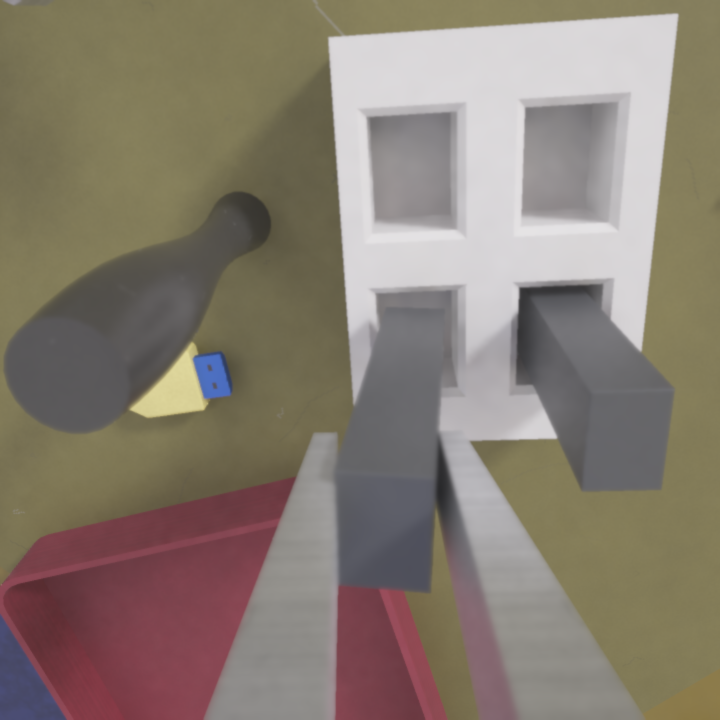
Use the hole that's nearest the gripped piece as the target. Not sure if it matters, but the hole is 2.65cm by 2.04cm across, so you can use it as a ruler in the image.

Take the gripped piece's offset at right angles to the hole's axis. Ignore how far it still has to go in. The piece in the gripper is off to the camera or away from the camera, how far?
To the camera, 1 mm.
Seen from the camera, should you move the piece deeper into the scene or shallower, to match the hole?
Deeper
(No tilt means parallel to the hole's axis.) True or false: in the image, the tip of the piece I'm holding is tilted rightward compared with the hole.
True
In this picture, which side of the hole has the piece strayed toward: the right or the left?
It has strayed toward the left.
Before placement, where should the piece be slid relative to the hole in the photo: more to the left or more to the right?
It should be slid more to the right.
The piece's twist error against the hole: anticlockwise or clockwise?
The twist error is clockwise.
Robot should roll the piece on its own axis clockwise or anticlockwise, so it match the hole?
anticlockwise
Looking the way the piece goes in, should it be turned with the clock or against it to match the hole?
Against it
